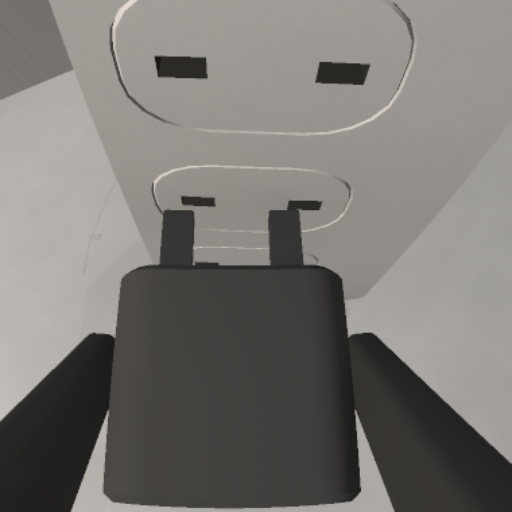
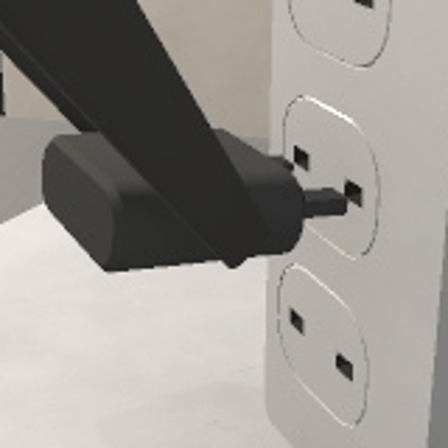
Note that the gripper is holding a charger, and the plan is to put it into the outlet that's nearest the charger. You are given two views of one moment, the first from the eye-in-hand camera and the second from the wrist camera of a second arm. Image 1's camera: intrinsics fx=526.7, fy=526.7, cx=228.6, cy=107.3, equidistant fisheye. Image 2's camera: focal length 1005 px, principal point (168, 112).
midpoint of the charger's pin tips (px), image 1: (231, 213)
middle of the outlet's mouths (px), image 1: (251, 203)
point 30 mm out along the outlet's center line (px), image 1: (246, 348)
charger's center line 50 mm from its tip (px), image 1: (231, 457)
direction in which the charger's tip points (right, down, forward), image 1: [0.00, -0.74, 0.67]
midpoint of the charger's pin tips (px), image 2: (312, 183)
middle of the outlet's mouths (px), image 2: (326, 175)
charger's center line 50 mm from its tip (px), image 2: (115, 197)
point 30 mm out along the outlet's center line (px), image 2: (207, 198)
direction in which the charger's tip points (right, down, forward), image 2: [0.89, -0.03, 0.45]
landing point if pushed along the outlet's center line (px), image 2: (316, 182)
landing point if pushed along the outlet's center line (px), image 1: (231, 209)
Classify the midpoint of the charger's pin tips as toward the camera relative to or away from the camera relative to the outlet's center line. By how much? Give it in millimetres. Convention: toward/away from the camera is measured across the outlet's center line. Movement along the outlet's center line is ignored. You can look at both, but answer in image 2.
away, 5 mm
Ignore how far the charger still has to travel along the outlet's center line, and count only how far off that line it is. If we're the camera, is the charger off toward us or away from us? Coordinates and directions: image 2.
away from us
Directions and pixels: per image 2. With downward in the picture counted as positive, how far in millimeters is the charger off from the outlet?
+1 mm
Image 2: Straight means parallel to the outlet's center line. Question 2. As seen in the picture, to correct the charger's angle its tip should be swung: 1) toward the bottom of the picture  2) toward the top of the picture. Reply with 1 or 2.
2
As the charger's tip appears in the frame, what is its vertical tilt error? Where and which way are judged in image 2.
Tip tilted down
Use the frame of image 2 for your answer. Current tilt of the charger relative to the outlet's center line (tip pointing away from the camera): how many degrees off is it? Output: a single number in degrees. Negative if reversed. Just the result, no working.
6
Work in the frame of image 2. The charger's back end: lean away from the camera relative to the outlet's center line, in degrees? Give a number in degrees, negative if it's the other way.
-6
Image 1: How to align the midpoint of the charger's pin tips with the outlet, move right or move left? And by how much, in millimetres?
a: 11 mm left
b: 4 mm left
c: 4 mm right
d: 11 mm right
c
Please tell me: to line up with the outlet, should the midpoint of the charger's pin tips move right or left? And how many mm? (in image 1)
right, 4 mm
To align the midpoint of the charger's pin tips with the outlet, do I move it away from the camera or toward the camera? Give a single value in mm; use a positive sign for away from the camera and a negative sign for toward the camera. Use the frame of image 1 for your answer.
-3
